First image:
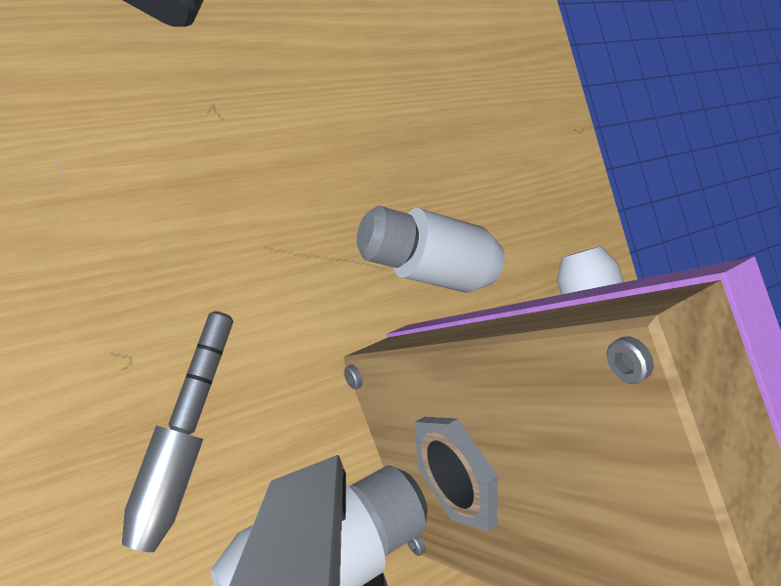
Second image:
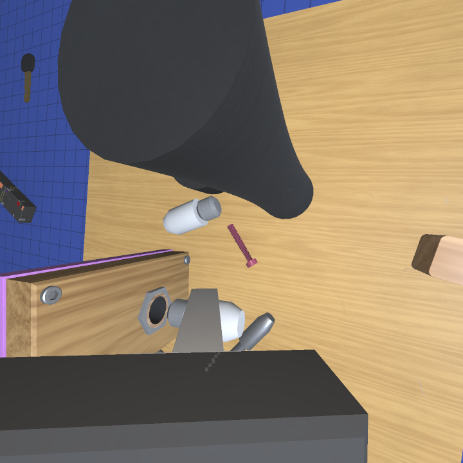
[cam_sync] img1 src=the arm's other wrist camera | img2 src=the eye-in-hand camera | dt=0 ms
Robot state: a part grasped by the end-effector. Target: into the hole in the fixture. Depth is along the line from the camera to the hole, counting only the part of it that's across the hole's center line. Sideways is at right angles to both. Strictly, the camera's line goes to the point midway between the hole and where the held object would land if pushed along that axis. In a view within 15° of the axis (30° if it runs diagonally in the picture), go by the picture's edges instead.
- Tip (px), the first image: [411, 494]
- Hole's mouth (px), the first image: [449, 474]
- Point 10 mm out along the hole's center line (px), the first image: [413, 495]
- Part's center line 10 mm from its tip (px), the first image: [373, 516]
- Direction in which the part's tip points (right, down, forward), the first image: [0.82, -0.32, 0.47]
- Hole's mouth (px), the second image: [158, 310]
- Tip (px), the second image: [172, 311]
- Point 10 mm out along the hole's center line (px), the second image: [171, 312]
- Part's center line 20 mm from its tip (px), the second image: [202, 316]
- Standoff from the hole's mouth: 10 mm
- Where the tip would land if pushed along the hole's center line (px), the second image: [159, 309]
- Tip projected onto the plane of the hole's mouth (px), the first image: [446, 473]
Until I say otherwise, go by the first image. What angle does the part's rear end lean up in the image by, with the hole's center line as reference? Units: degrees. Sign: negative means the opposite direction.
0
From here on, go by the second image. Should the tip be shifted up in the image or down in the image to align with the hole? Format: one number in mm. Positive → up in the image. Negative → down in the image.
0
